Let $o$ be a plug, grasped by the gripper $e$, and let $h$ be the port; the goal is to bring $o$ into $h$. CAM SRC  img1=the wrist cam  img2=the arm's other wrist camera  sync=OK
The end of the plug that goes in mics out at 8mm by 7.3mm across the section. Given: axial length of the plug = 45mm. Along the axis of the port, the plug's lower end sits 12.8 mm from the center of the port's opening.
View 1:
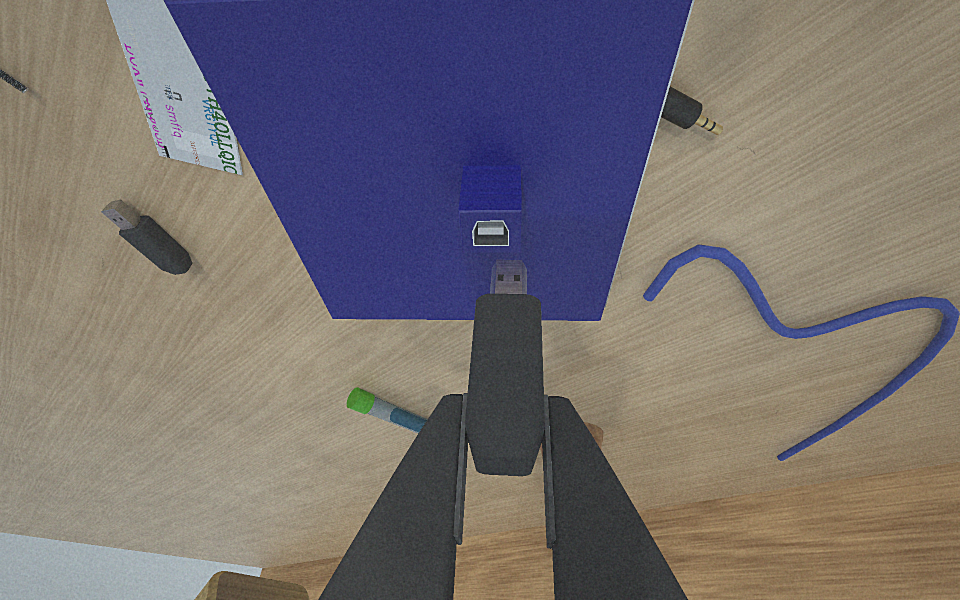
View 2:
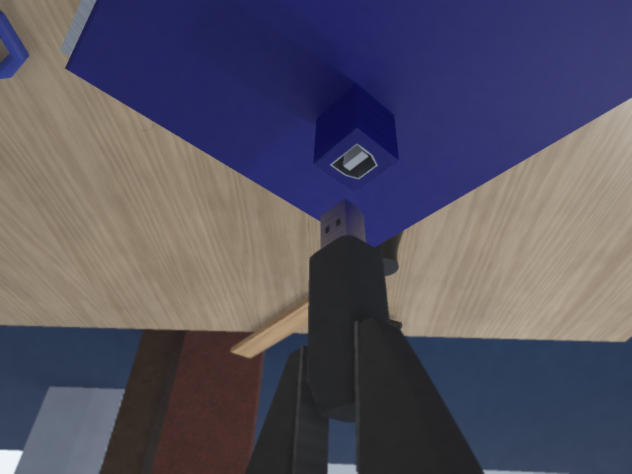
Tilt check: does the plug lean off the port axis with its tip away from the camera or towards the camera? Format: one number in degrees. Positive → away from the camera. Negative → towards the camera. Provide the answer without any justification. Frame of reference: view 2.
-1
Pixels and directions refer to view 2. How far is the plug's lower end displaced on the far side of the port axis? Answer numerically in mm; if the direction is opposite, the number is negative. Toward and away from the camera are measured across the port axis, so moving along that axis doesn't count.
4
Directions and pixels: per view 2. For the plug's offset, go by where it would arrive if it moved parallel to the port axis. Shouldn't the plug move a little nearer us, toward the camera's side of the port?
Yes
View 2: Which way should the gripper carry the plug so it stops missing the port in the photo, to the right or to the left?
It should carry it to the right.
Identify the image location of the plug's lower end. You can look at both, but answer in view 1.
(509, 270)
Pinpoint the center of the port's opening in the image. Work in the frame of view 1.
(490, 233)
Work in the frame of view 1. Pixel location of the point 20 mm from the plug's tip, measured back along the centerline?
(507, 342)
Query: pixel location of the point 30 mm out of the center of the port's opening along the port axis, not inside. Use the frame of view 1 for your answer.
(486, 334)
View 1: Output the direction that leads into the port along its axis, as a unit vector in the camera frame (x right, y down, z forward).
[0.04, -0.79, 0.62]
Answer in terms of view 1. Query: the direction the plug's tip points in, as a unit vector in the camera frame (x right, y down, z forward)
[0.06, -0.77, 0.64]
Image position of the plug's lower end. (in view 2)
(343, 213)
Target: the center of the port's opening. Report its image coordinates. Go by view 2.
(355, 163)
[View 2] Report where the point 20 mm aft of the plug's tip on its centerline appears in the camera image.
(347, 288)
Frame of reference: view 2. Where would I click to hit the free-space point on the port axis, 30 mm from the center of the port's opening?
(357, 266)
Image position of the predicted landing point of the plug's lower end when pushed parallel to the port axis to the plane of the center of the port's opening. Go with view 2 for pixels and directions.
(344, 174)
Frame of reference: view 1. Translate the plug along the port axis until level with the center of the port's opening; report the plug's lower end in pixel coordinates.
(509, 231)
